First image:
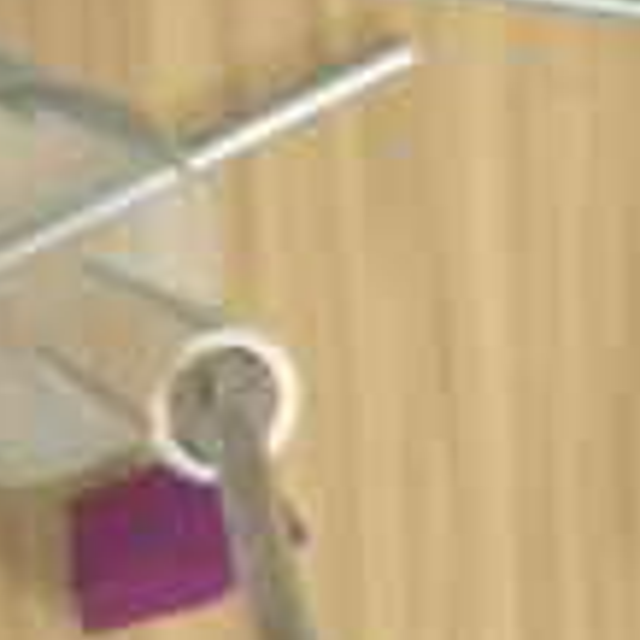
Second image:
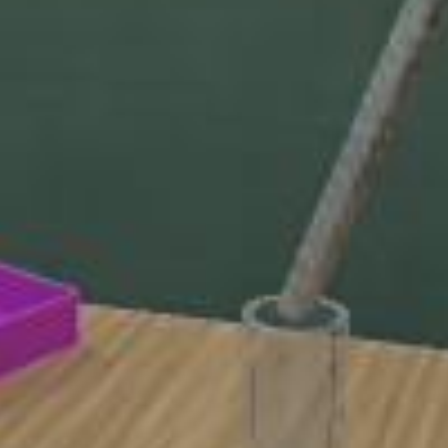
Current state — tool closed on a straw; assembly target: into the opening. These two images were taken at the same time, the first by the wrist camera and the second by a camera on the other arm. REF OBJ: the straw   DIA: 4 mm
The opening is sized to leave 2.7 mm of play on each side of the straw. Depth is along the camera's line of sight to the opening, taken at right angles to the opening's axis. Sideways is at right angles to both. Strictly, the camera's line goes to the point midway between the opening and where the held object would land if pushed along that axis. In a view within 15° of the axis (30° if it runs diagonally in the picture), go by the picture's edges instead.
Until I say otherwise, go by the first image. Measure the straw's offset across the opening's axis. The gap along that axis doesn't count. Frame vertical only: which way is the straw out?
Toward the top
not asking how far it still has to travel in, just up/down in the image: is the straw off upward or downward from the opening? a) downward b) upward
b
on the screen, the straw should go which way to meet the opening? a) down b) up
a
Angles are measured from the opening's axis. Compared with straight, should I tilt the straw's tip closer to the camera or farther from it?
Closer to the camera.
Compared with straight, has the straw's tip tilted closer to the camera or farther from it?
Farther from the camera.
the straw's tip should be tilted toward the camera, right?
yes
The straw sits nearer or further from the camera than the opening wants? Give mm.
Nearer, 1.1 mm.
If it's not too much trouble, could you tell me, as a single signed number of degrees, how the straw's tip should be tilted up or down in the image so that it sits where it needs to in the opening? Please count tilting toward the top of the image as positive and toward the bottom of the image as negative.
-15.9°
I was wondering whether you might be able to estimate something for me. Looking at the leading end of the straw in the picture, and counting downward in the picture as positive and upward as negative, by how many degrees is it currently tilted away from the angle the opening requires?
-15.9°
